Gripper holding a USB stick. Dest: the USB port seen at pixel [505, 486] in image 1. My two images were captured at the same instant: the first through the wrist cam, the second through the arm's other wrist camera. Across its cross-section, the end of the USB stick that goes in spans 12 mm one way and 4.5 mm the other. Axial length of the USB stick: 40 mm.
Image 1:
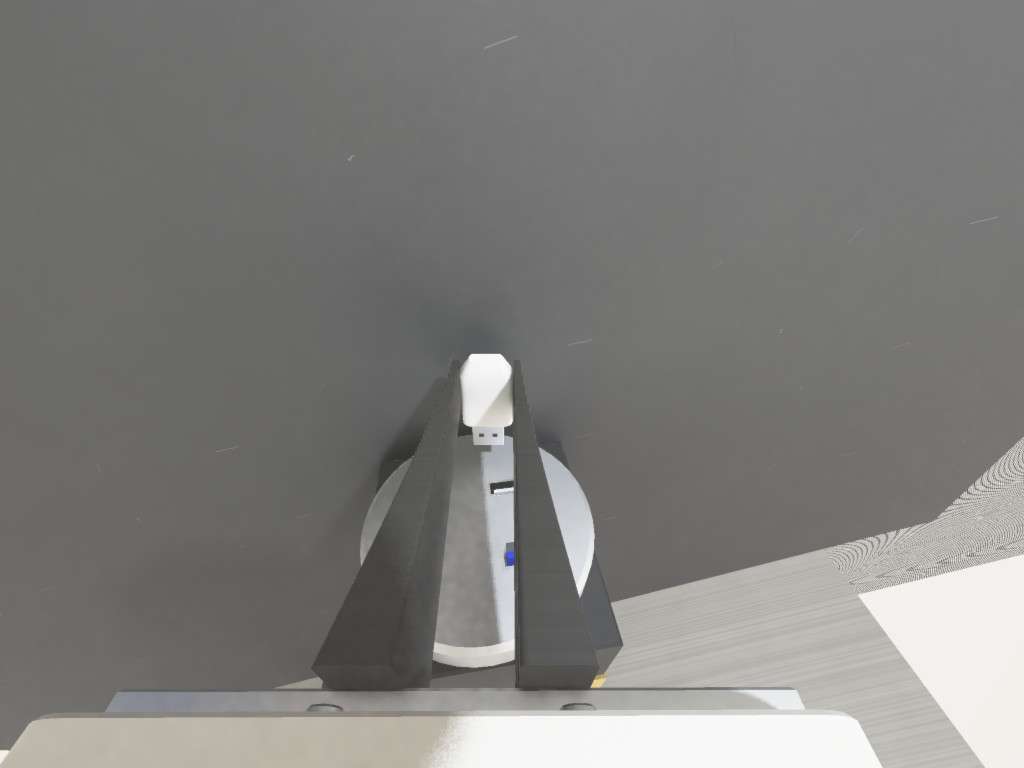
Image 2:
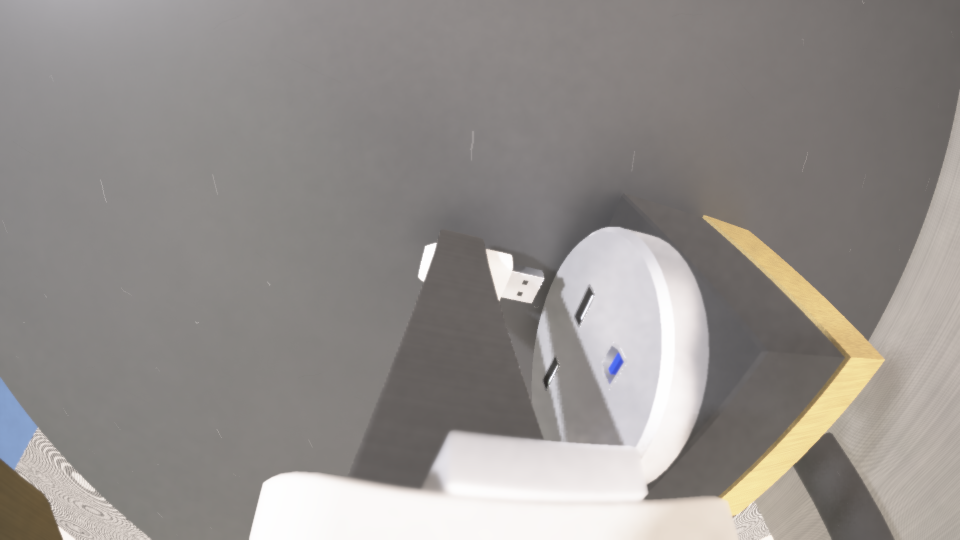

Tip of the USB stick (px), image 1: (488, 441)
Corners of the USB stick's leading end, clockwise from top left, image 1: (474, 436), (504, 436), (503, 445), (473, 445)
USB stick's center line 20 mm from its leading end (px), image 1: (487, 403)
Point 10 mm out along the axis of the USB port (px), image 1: (505, 471)
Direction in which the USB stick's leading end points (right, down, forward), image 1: [-0.01, 0.78, 0.63]
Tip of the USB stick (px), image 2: (537, 287)
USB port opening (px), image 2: (584, 306)
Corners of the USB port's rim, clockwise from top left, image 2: (589, 286), (594, 294), (579, 325), (574, 316)
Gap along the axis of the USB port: 11.4 mm
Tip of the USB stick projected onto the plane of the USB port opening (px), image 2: (566, 292)
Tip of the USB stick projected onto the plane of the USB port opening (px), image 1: (489, 458)
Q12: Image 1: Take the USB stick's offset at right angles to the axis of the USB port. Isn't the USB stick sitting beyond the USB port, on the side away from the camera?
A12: Yes
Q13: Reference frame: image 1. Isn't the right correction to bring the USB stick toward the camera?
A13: Yes
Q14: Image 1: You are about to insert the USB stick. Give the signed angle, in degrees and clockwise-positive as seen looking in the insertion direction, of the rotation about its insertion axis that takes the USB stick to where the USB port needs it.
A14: -8°
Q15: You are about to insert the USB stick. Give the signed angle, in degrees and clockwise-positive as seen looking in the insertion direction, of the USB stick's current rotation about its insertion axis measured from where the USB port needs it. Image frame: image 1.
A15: +8°
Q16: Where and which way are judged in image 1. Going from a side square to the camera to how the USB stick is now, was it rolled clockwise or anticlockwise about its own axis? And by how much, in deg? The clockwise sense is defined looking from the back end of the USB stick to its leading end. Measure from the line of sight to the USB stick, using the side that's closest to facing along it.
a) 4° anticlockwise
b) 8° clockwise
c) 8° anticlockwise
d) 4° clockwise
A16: d
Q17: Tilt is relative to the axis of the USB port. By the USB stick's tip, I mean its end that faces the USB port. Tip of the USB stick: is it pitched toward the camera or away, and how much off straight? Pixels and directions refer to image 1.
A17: Toward, 4°
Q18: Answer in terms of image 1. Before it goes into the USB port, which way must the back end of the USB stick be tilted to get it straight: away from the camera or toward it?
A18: The back end must be tilted 4° toward the camera.
